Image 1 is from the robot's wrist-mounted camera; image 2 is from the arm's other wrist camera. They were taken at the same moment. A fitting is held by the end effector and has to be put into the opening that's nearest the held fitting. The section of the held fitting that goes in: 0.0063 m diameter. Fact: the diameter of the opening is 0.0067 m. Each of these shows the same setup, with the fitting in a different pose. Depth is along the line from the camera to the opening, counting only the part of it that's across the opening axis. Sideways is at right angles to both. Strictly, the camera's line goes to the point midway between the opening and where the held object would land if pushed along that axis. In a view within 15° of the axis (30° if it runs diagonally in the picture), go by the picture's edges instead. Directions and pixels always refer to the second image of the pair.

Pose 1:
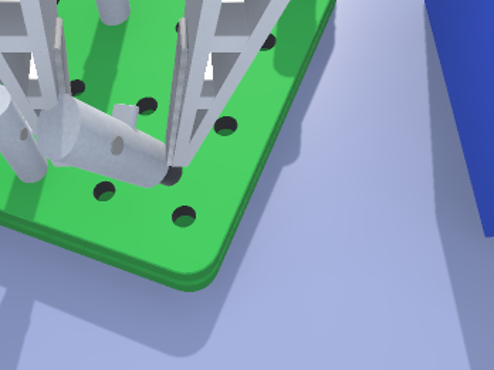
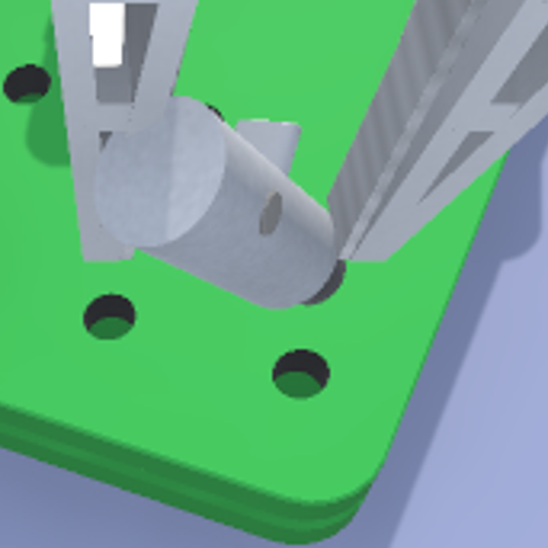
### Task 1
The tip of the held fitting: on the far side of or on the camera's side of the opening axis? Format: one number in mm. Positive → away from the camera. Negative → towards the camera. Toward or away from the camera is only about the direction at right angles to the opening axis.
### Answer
-0.7
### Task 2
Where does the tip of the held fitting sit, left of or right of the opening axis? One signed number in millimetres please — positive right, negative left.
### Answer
-1.5
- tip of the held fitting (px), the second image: [314, 274]
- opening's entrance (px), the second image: [300, 373]
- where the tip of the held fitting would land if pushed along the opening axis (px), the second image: [286, 376]

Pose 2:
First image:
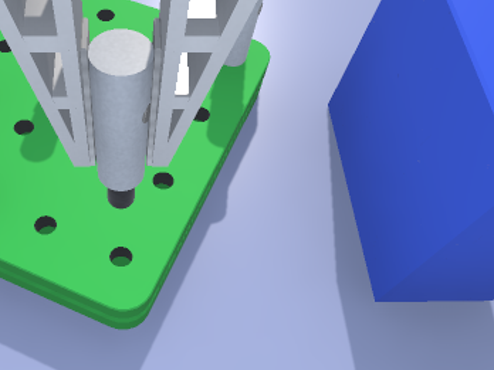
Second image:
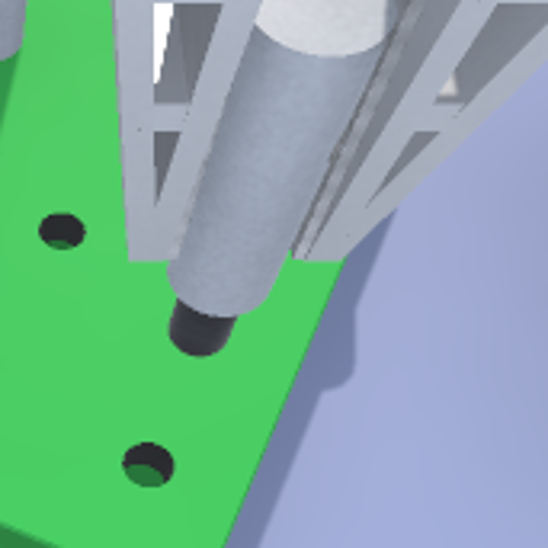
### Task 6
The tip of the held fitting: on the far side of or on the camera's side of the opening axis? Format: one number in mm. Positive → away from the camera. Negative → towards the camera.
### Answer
0.0
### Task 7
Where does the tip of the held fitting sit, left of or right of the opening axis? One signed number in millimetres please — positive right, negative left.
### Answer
0.0
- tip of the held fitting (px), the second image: [197, 333]
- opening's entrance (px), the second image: [148, 464]
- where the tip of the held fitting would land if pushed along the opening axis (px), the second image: [148, 464]

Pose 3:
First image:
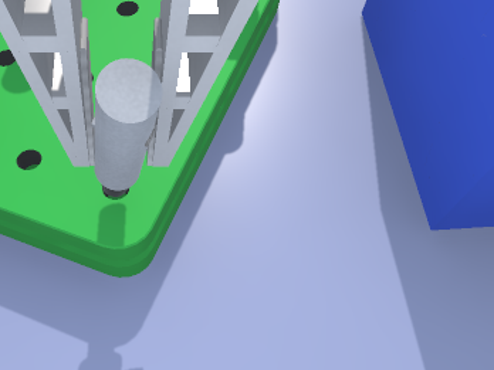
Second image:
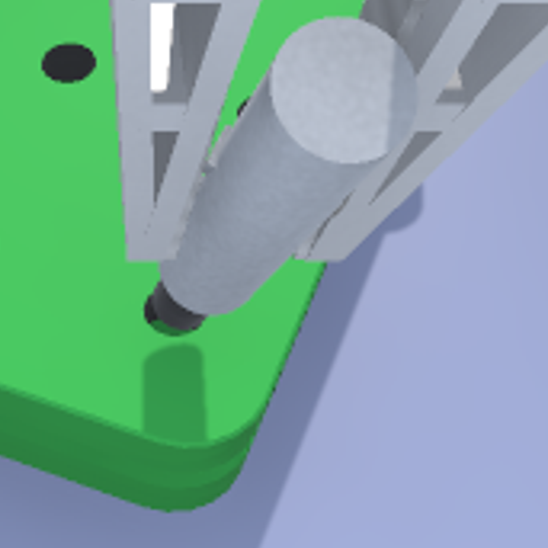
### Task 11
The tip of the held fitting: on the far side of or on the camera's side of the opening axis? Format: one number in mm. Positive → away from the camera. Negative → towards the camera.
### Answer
-1.5
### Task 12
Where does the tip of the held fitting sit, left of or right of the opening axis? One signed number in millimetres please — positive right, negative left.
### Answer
0.5
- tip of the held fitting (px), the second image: [180, 301]
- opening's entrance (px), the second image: [174, 310]
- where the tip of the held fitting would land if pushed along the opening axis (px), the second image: [176, 322]
